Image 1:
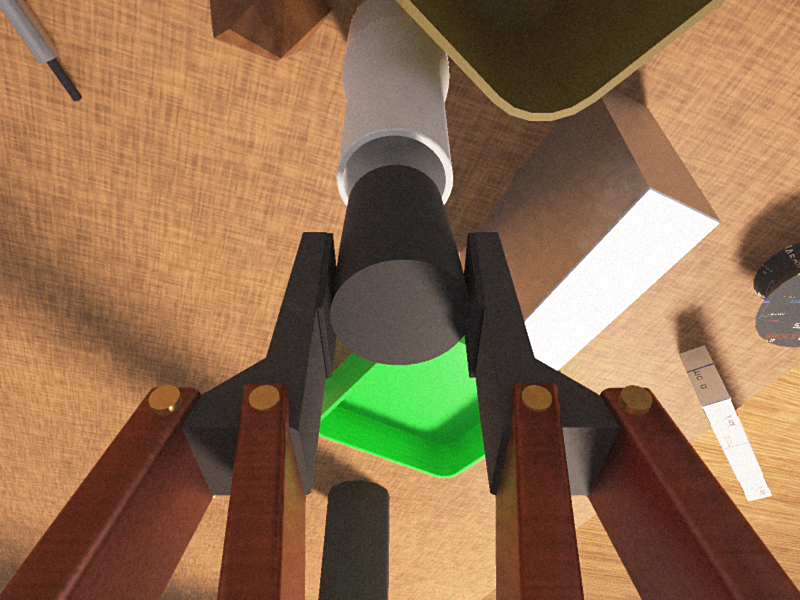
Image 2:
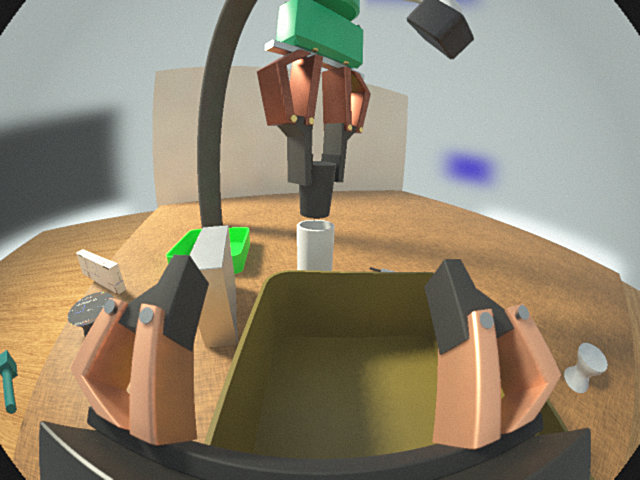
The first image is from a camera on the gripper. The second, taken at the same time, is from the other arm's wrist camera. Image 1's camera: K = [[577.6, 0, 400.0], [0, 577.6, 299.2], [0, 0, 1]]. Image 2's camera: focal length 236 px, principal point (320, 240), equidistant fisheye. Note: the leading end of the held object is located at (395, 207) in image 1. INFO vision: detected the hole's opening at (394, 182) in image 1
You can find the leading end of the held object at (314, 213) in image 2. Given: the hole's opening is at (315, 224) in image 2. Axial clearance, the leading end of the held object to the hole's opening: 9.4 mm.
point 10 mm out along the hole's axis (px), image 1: (394, 204)
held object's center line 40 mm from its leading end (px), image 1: (401, 309)
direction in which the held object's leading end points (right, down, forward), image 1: [-0.04, -0.65, 0.76]
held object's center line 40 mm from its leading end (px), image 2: (317, 165)
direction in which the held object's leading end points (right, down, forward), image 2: [-0.06, 0.90, 0.43]
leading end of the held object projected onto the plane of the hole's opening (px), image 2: (314, 224)
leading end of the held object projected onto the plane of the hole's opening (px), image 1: (395, 187)
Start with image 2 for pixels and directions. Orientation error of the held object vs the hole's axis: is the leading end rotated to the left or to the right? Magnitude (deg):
left, 1.5 degrees
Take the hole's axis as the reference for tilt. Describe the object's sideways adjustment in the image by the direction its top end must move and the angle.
Left, 1.5°
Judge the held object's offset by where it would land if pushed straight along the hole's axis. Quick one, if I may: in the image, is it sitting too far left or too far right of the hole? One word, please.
left
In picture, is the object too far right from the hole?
No
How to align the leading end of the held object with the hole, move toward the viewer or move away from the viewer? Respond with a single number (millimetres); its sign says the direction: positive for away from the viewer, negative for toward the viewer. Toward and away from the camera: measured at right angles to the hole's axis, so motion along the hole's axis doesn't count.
-1.1
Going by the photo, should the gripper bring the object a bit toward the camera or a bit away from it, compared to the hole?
A bit toward the camera, 1.1 mm.
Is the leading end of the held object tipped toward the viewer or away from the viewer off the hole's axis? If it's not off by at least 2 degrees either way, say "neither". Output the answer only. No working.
away
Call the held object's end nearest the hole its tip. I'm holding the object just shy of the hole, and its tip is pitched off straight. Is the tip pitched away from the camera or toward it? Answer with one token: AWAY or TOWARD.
AWAY
